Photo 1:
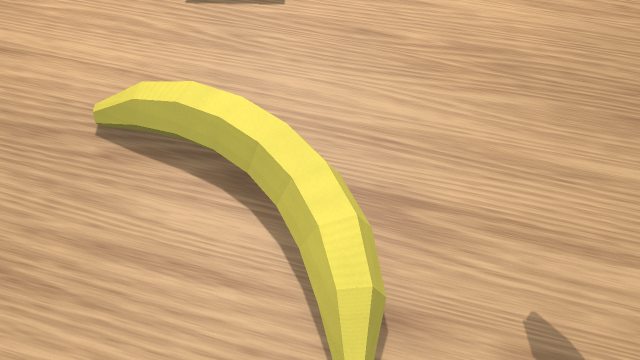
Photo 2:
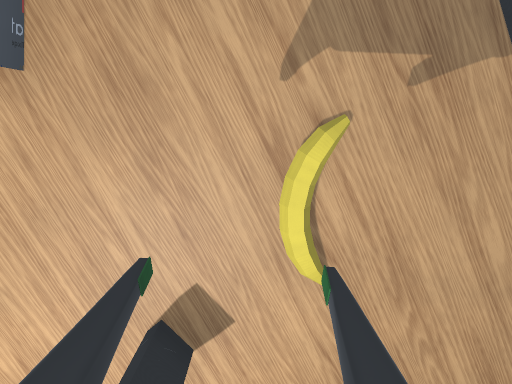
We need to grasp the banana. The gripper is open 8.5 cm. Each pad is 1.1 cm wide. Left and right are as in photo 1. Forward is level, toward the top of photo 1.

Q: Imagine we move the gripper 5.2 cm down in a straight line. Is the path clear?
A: Yes.
